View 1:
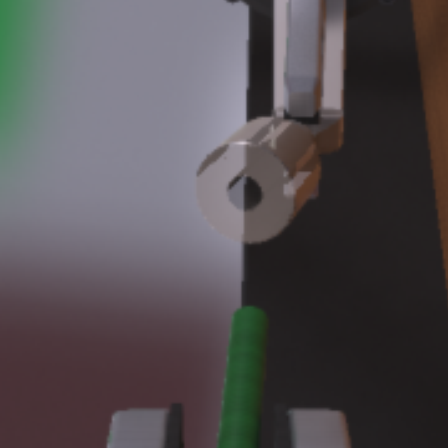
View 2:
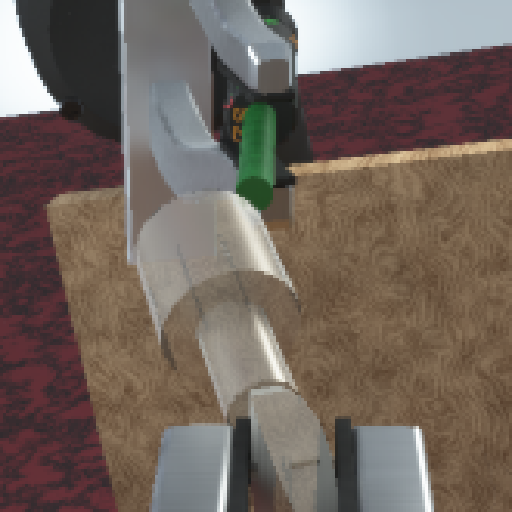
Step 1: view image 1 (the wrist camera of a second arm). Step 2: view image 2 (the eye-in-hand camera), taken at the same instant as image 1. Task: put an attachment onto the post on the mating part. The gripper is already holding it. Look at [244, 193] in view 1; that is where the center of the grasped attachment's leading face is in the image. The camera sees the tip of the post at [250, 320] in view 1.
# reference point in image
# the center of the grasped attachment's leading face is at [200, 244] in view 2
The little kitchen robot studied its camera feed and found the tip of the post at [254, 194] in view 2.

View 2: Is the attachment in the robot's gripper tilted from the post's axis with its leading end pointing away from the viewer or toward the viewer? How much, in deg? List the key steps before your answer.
Leading end at [200, 244]
30 mm back along its center line: [263, 410]
If it were straight, that would be at [181, 362]
The difference has a component of 48.6 px away from the viewer
At about 8.75 px/mm, that's 48.6 / 8.75 = 5.6 mm
Its tail end leans asin(5.6 / 30) = 11° that way, so its leading end points toward the viewer
Answer: Toward, 11 deg

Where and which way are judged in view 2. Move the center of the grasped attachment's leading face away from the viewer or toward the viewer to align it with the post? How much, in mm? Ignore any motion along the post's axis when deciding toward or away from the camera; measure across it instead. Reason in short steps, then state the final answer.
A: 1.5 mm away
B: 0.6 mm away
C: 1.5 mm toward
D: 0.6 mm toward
View 2: leading end at [200, 244], post at [254, 194]
View 1: leading end at [244, 193], post at [250, 320]
Let g be the gap along the axis, d the offset away from view 2's camera, and s the offset to the right in view 2
s ≈ -6.2 mm
In view 2 it looks 6.6 mm out along the axis: 0.37 g + 0.93 d + 0.04 s = 6.6
In view 1 it looks 18.8 mm out along the axis: 0.65 g + 0.15 d - 0.74 s = 18.8
Solving: g = 22.2 mm, d = -1.5 mm
Answer: A

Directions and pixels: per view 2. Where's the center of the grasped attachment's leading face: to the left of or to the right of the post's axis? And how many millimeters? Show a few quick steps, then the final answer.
Leading end at [200, 244], post at [254, 194]
Gap along the axis ≈ 22.2 mm
Pushed straight on, it lands at [210, 179]
Its miss has a component of 45.6 px to the left
Scale that way ≈ 7.36 px/mm
Offset = 45.6 / 7.36 = 6.2 mm
Answer: Left, 6.2 mm

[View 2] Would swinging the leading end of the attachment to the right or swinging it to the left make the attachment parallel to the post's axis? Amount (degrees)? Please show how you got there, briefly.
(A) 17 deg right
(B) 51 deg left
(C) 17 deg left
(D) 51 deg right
Leading end at [200, 244]
30 mm back along its center line: [263, 410]
If it were straight, that would be at [181, 362]
The difference has a component of 87.6 px to the right
At about 9.74 px/mm, that's 87.6 / 9.74 = 9.0 mm
Its tail end leans asin(9.0 / 30) = 17° that way, so its leading end points to the left
Answer: A
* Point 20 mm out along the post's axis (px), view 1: [258, 234]
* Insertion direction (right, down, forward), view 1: [-0.08, 0.49, -0.87]
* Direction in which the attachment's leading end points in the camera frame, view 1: [-0.30, 0.22, -0.93]
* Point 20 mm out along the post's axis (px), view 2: [250, 253]
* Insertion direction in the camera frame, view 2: [-0.01, -0.25, 0.97]
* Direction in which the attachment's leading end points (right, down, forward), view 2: [-0.28, -0.45, 0.85]
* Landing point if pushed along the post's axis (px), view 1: [233, 286]
